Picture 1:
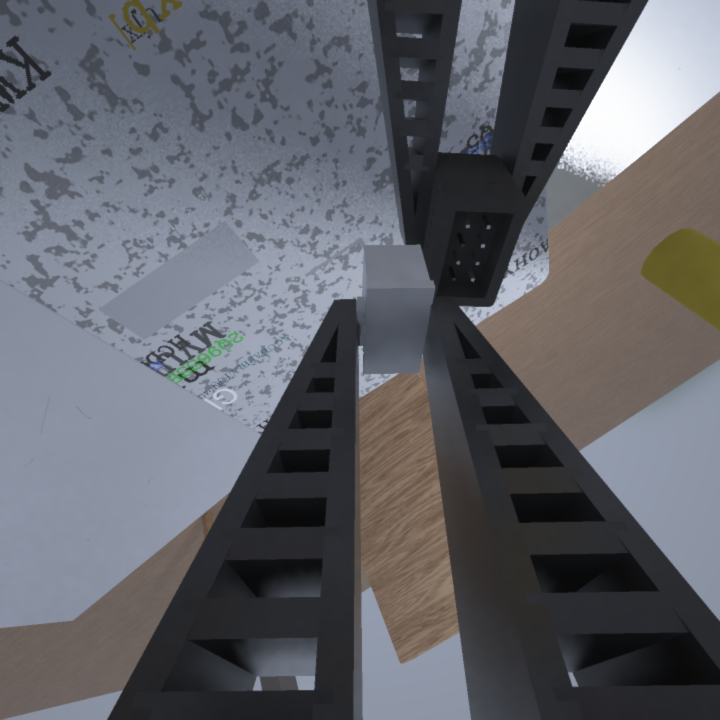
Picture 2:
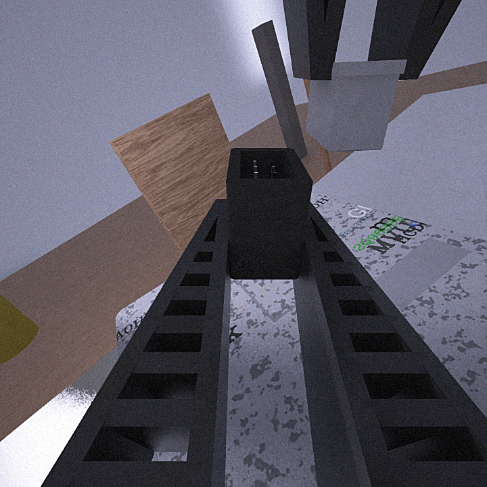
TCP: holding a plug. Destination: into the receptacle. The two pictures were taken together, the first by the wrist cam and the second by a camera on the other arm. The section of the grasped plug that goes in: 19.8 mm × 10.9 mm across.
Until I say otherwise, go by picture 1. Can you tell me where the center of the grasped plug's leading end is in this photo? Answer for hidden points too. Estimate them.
x=388, y=286
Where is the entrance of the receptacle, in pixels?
x=471, y=258
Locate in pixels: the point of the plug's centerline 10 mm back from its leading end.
x=392, y=317
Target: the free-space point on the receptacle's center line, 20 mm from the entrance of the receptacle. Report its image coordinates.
x=494, y=321
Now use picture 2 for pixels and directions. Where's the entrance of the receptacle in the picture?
x=265, y=162
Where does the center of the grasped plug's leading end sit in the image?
x=338, y=140
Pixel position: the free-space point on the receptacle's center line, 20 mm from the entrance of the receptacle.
x=270, y=53
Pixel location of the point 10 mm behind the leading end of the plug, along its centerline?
x=346, y=90
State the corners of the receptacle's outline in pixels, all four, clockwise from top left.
x=240, y=150, x=284, y=150, x=298, y=178, x=239, y=178
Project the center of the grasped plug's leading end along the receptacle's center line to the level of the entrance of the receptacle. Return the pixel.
x=335, y=156
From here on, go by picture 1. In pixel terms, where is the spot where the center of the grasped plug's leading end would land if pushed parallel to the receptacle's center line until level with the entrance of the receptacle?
x=387, y=276
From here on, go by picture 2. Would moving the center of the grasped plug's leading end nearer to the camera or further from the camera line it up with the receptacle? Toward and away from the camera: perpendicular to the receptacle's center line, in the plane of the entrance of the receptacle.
nearer
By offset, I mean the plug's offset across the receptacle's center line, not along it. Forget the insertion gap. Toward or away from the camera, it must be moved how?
Toward the camera
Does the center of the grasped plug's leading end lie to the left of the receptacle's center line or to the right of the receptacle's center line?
right
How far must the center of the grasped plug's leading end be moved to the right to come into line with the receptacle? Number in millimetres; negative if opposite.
-15.7
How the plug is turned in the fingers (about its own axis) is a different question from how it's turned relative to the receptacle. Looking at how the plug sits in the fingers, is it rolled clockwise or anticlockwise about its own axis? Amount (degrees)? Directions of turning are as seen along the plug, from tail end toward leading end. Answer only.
clockwise, 3 degrees
